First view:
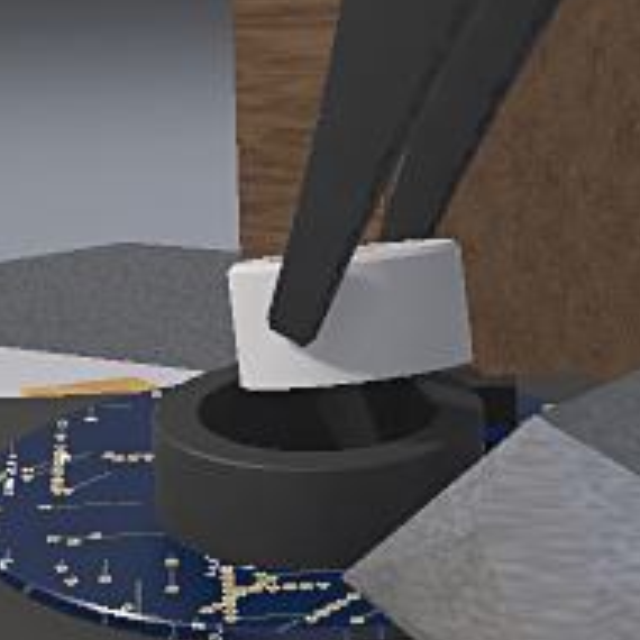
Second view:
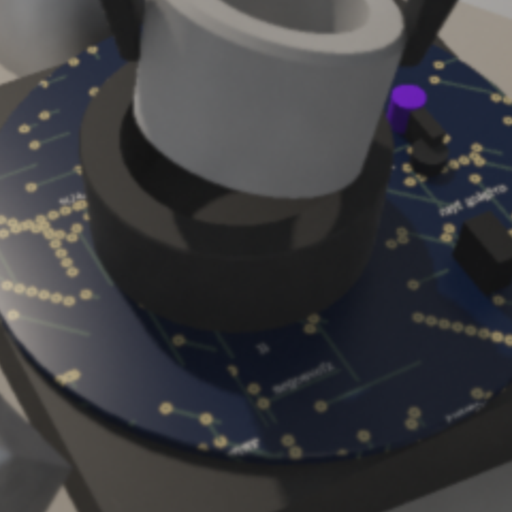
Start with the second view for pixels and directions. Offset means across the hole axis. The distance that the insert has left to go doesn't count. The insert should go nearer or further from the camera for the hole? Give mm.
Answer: Further, 5.6 mm.
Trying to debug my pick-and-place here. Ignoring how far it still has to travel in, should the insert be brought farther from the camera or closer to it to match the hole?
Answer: Farther
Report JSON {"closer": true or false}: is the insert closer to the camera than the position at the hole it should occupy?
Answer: {"closer": true}
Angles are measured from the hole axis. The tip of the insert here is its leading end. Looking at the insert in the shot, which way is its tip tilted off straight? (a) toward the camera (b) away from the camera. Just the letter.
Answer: a
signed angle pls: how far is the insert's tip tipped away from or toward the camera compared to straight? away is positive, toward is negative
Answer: -12°
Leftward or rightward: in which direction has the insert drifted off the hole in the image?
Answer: Rightward
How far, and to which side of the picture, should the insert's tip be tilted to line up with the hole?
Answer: 10° to the right
